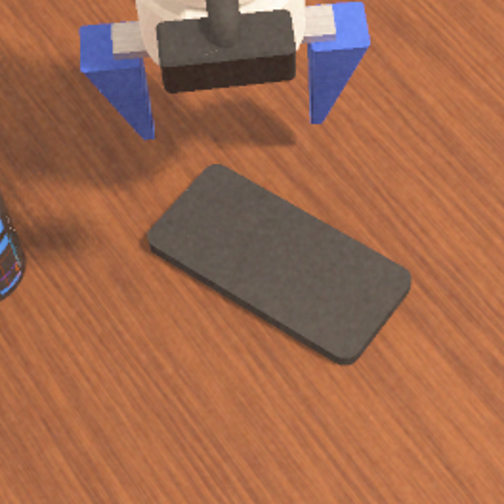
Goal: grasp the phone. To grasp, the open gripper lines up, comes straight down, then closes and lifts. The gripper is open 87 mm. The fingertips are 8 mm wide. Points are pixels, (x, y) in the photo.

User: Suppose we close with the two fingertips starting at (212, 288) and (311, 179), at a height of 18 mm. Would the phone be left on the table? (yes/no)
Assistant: yes
